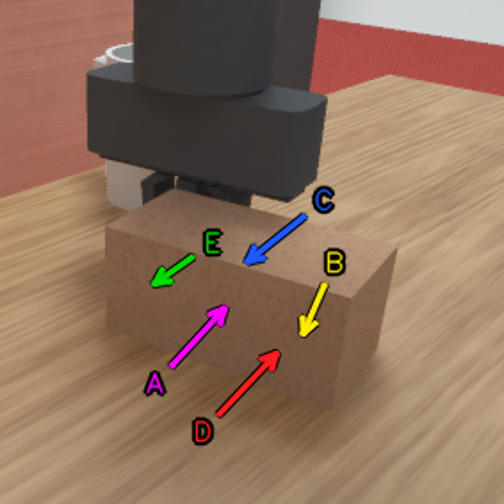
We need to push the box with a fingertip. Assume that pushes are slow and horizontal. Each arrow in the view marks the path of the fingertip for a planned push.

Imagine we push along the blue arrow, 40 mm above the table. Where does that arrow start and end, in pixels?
From (303, 216) to (247, 261)

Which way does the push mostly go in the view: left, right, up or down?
left

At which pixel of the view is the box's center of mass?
(244, 288)

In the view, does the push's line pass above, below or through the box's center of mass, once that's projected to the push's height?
Through it

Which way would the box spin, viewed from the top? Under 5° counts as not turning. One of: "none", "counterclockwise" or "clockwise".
none
